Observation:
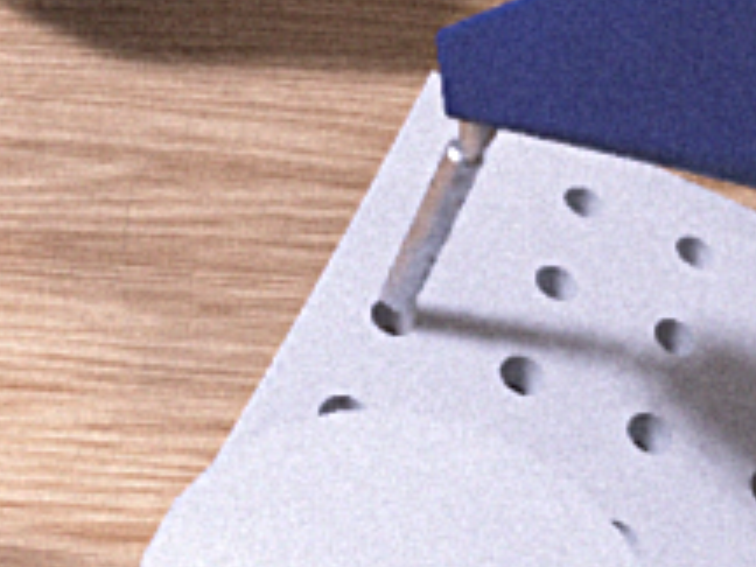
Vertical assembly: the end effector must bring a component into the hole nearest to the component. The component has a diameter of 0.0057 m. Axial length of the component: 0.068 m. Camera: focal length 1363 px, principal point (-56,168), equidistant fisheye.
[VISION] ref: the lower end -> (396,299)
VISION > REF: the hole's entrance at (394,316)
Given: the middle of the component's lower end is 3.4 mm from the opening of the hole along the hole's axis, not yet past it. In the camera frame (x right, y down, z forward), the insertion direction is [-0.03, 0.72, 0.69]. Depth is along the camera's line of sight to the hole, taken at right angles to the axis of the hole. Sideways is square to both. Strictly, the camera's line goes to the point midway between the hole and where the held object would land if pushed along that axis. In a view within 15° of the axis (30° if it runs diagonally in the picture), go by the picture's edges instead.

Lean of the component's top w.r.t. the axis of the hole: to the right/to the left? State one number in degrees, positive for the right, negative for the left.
3

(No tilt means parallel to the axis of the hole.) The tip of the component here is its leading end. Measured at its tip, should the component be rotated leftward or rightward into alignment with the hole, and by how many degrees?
Rightward, 3°

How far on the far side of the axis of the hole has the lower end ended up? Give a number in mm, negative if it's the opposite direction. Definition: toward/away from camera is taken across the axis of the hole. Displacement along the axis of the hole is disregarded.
0.3

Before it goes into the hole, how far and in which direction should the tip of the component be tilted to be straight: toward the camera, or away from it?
2° away from the camera
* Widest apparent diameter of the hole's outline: 50 px
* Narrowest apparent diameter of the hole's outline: 37 px
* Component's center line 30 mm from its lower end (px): (465,152)
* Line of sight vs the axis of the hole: 44°
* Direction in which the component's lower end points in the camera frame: [-0.09, 0.72, 0.69]
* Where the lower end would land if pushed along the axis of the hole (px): (390,313)
